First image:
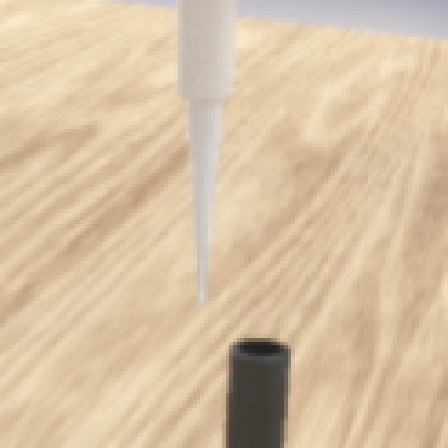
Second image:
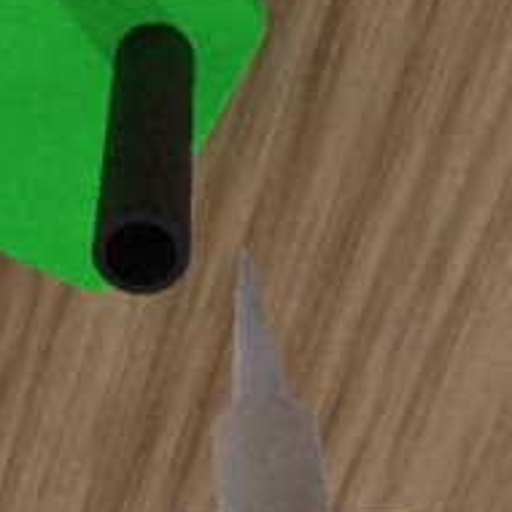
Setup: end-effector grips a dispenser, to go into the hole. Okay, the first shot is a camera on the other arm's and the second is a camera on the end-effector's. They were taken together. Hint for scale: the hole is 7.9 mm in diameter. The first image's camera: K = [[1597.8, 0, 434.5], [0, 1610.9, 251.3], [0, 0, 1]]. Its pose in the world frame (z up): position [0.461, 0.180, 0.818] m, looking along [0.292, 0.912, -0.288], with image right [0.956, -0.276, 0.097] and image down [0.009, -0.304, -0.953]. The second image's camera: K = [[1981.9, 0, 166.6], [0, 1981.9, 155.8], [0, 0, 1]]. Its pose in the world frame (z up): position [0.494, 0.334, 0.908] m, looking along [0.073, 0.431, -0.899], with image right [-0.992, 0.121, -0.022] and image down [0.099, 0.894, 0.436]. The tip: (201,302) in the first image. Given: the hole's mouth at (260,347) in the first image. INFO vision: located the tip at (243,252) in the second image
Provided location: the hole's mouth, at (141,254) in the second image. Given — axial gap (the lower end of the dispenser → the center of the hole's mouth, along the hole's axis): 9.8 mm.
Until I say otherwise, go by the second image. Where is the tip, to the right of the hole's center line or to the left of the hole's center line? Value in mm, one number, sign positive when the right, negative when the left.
11

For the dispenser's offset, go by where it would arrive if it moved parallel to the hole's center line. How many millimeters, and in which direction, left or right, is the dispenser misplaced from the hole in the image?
11 mm, right

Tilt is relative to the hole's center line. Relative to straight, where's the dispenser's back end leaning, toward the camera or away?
It's leaning toward the camera.

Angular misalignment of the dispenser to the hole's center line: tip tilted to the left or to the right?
left

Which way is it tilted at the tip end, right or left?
left

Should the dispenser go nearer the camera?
No

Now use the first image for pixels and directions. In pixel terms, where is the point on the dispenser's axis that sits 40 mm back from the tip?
(205,65)

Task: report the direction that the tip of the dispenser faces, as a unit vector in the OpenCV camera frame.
[-0.06, 0.94, 0.33]

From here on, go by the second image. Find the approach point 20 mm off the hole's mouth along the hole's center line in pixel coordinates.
(134,350)

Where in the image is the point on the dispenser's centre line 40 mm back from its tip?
(268,465)

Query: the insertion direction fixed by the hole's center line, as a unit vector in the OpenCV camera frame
[0.02, -0.44, 0.90]

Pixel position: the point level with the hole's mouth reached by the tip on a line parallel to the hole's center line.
(242,208)

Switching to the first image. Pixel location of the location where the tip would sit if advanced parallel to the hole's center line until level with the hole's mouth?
(198,357)

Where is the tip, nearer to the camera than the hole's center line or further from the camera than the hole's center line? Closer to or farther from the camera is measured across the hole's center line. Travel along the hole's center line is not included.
nearer

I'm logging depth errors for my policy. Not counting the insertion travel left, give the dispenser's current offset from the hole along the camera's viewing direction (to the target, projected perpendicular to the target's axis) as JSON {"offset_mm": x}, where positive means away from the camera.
{"offset_mm": -6}
